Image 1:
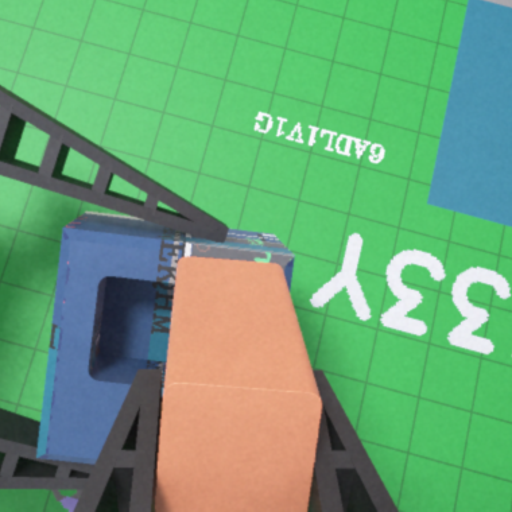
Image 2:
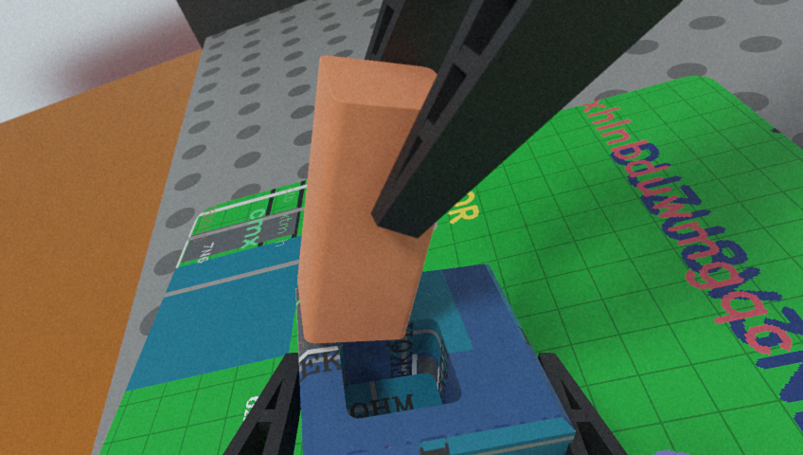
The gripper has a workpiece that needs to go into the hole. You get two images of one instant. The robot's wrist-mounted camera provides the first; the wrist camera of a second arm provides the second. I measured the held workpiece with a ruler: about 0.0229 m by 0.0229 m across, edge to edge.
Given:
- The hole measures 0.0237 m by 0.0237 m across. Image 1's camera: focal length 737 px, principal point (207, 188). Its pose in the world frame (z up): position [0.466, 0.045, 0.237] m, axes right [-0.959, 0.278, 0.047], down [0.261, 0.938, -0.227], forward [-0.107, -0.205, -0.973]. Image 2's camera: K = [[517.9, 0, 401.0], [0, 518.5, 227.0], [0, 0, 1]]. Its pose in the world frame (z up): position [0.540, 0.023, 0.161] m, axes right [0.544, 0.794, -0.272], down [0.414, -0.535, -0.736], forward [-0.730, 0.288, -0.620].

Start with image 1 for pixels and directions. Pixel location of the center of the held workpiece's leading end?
(226, 309)

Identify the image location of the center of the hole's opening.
(146, 333)

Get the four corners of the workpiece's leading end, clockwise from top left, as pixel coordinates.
(177, 255), (284, 263), (272, 360), (169, 352)

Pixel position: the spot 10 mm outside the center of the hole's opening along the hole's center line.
(143, 345)

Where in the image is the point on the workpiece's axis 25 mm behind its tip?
(229, 363)

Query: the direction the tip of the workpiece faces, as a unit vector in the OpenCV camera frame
[0.00, -0.24, 0.97]

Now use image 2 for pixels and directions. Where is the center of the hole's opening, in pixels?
(396, 363)

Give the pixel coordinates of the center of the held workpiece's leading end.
(349, 305)

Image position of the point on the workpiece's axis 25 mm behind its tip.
(365, 218)

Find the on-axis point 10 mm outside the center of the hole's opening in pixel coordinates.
(396, 331)

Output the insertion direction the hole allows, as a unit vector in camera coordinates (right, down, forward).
[0.00, 0.81, 0.58]

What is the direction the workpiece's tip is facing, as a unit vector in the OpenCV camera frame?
[-0.19, 0.82, 0.55]

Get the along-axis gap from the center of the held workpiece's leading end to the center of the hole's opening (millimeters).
3.0 mm

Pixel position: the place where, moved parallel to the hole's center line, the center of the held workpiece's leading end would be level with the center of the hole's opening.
(350, 314)

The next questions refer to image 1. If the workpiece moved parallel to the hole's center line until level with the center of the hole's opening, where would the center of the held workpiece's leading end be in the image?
(225, 306)

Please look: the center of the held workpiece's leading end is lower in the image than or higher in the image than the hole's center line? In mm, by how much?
Higher, 6.0 mm

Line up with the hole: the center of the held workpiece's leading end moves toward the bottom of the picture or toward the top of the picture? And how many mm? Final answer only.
Down, 6.0 mm

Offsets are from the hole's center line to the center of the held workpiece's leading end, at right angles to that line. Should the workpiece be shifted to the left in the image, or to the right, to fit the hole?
It should be shifted to the left.

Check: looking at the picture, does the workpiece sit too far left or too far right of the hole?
Too far right

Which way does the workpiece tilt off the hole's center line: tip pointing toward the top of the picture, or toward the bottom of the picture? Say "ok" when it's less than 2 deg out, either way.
Up

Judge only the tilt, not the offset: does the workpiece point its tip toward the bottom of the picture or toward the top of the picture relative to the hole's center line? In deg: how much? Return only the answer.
Up, 11 deg

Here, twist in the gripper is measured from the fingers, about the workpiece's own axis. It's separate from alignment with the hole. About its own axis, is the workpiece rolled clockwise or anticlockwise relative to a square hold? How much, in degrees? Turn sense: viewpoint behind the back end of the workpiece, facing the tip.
Clockwise, 5 deg

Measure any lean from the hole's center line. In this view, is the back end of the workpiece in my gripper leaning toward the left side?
Yes

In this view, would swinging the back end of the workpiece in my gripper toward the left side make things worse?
Yes

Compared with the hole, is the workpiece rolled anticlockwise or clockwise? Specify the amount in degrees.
Anticlockwise, 2 deg

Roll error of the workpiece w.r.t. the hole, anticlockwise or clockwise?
Anticlockwise

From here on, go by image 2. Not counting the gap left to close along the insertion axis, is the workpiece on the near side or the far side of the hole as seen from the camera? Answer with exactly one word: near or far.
far

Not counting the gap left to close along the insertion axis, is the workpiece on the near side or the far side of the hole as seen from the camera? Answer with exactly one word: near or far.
far

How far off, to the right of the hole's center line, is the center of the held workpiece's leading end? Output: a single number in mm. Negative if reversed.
-10.1

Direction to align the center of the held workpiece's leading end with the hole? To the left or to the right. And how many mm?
Right, 10.1 mm
